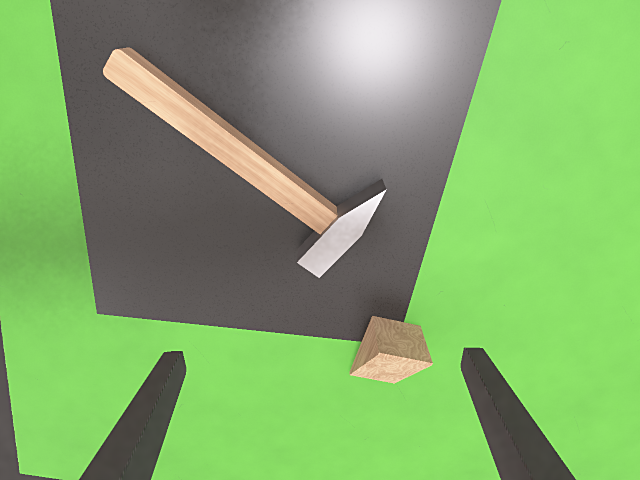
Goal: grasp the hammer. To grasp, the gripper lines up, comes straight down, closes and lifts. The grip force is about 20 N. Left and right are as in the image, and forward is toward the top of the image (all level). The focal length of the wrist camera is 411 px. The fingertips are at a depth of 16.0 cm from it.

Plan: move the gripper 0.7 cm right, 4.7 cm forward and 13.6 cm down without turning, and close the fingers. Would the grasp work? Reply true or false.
false

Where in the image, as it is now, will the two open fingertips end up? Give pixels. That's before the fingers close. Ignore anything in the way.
(246, 144) and (419, 142)

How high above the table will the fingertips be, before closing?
0.9 cm
